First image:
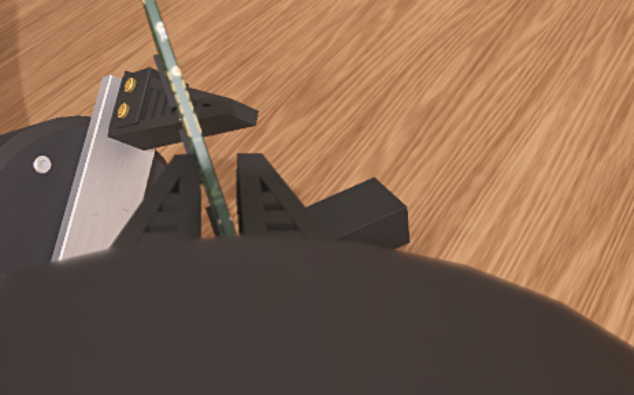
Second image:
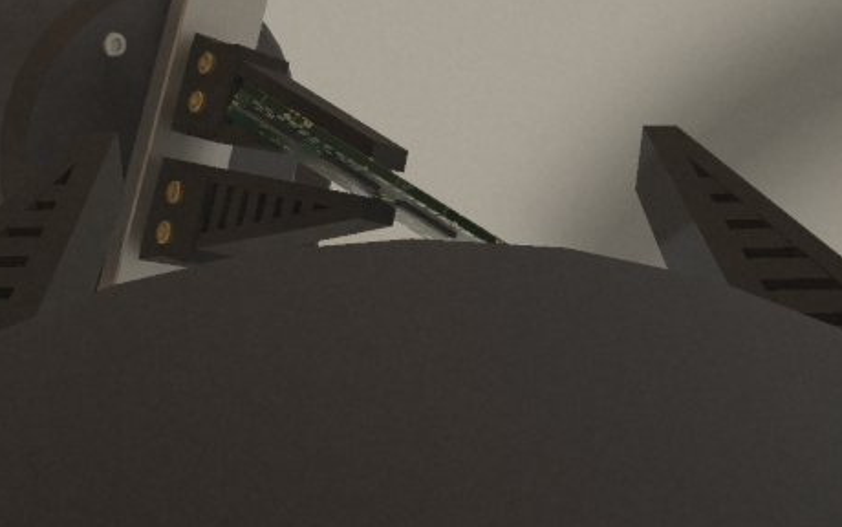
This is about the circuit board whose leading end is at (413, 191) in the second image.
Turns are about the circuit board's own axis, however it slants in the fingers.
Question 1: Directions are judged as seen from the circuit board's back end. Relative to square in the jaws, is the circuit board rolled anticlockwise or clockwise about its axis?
anticlockwise
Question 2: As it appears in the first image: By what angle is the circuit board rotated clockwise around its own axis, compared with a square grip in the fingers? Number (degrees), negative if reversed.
-18
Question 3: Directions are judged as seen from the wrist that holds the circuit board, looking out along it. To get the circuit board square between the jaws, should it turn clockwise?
yes
